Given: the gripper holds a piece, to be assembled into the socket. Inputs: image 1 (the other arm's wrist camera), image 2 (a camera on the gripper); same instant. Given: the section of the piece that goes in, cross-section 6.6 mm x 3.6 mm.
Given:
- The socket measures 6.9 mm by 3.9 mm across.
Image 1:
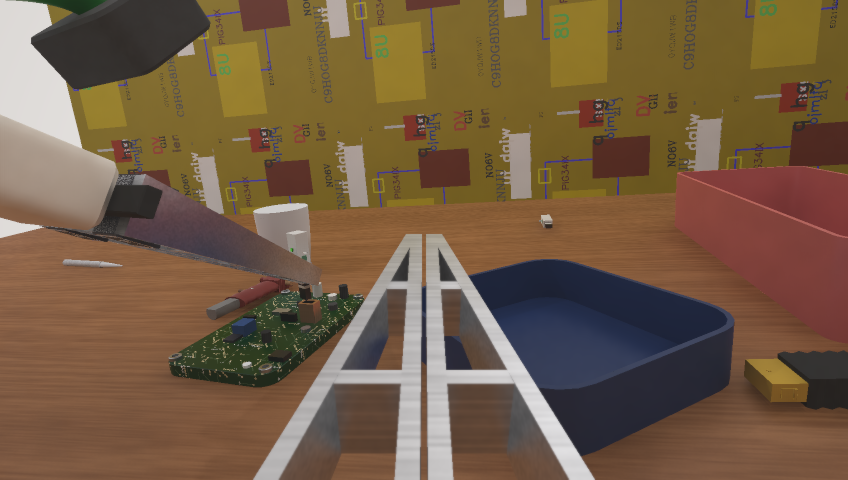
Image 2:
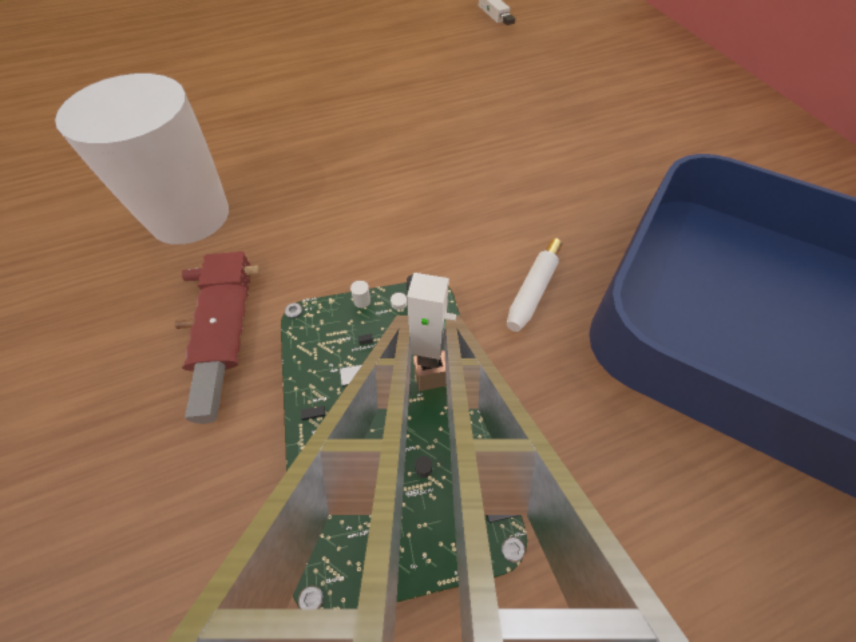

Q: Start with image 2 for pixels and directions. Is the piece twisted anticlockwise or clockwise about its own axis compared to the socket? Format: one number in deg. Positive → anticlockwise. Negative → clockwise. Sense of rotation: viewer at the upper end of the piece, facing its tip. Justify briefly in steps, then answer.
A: Across its tip, its midline runs from (418, 360) to (438, 364)
Matched to the socket, that would run from (418, 364) to (438, 360)
So it's rolled about 24° clockwise
Answer: -24

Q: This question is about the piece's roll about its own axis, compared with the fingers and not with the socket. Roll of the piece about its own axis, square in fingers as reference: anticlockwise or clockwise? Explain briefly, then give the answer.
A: Across its tip, its midline runs from (418, 360) to (438, 364)
Square in the fingers, that would run from (418, 362) to (438, 362)
So it's rolled about 12° clockwise
Answer: Clockwise

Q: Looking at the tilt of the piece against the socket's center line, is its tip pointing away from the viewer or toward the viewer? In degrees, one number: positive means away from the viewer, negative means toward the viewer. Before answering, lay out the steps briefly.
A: If it were straight, the piece would be seen about 27° from end-on
It's seen about 27° from end-on
Its upper end leans 27 - 27 = 0°
Answer: 0
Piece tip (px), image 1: (305, 298)
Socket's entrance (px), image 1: (308, 301)
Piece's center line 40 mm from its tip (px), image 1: (296, 232)
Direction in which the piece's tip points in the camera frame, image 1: [0.08, 0.97, 0.24]
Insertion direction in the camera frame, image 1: [0.08, 0.97, 0.24]
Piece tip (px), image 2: (428, 362)
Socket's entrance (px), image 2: (431, 363)
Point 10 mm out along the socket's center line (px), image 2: (431, 348)
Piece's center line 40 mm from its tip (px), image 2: (428, 288)
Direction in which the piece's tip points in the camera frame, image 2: [0.00, 0.54, 0.84]
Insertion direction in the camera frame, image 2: [0.00, 0.54, 0.84]
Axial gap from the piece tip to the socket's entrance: 2.3 mm
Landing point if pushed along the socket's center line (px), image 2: (428, 365)
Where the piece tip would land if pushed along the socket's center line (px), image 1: (306, 302)

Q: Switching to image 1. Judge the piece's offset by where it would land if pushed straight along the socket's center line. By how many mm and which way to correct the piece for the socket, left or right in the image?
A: 1.4 mm right

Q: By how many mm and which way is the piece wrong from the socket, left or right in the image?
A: 1.4 mm left
